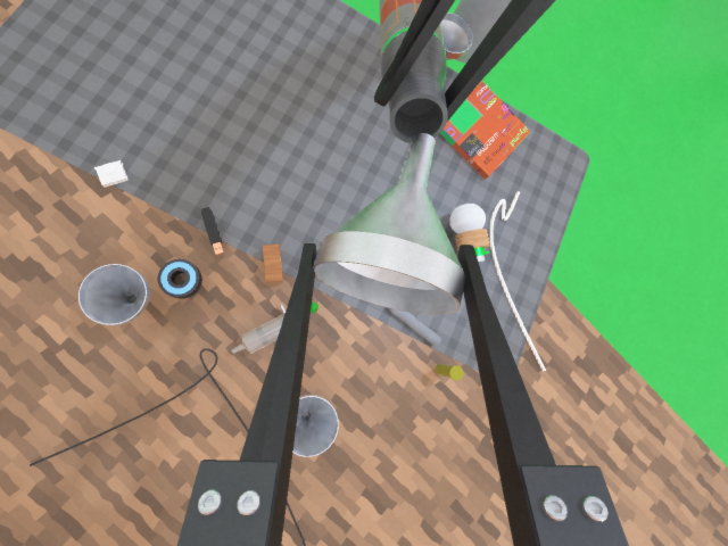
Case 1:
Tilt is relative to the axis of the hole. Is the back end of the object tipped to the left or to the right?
left
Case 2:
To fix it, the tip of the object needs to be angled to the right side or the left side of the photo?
It needs to be angled to the left side.
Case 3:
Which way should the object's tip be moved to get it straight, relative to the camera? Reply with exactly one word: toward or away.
away
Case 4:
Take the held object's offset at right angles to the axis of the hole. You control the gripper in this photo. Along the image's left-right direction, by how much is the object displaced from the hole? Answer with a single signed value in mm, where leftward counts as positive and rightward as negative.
-1.3 mm
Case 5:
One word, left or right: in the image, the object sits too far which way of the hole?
right
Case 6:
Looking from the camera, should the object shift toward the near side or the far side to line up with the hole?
Near side
